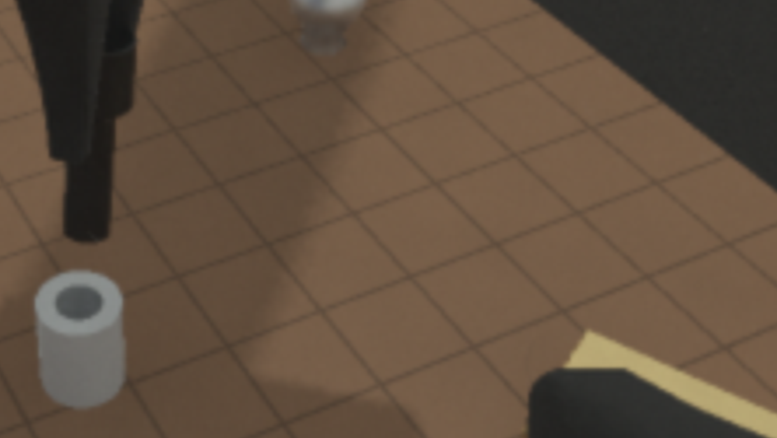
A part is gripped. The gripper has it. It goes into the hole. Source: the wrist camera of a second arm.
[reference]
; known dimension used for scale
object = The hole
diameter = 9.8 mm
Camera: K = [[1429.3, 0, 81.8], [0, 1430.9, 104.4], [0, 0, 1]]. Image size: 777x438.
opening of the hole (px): (78, 302)
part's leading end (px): (86, 230)
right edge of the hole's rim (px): (102, 301)
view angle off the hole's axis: 44°
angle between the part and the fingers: 0°
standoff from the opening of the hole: 20.5 mm
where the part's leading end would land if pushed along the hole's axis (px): (90, 304)
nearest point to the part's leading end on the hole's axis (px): (74, 228)
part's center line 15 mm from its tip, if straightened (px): (83, 172)
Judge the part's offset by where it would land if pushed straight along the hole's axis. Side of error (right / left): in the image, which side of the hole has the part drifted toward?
Right
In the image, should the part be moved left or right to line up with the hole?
Left
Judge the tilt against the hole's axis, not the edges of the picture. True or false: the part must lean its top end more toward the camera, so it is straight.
True
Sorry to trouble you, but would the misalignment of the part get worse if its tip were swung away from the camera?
No
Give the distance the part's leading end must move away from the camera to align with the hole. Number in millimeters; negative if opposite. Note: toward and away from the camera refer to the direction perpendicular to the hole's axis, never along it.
0.8
